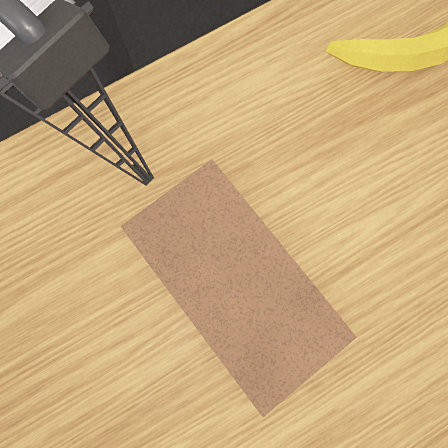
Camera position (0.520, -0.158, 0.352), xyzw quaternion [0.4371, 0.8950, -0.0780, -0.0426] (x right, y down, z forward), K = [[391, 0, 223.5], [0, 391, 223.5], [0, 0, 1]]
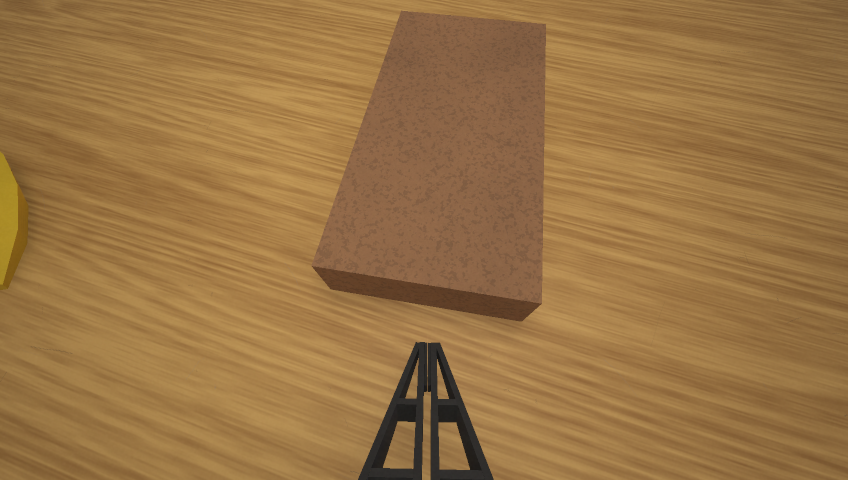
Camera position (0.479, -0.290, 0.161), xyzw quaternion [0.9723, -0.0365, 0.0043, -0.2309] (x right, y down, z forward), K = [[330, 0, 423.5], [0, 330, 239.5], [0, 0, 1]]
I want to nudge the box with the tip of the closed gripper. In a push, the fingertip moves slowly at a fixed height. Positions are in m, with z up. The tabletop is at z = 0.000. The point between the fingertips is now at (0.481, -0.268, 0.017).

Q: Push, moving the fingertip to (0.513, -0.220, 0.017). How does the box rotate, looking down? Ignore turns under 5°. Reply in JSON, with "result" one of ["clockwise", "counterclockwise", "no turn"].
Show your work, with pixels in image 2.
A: The push goes from (427, 345) to (486, 238).
In image 2, it goes mostly up.
The center of mass is at (451, 140).
The push's line passes right of the center of mass.
Pushing up, right of the center of mass, turns it counterclockwise.
Answer: {"result": "counterclockwise"}
